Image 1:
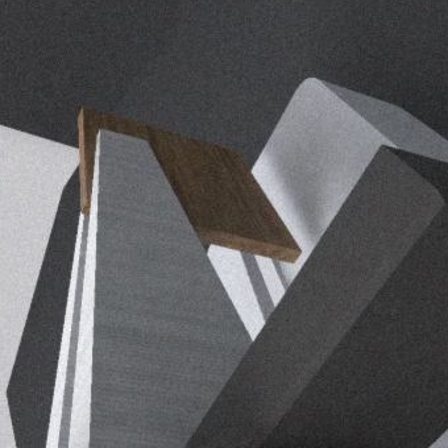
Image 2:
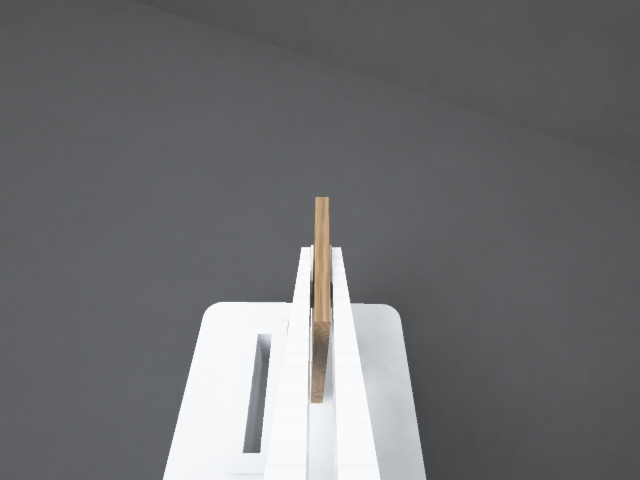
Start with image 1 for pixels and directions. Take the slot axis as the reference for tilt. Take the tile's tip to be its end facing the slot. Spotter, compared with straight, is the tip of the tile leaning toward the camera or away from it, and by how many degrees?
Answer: Away from the camera, 5°
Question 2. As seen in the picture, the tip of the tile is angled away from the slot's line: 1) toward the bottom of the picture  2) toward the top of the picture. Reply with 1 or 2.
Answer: 2
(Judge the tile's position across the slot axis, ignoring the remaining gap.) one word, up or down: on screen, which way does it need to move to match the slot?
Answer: down
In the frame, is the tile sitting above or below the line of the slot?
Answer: Above
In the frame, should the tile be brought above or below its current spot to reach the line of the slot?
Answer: Below
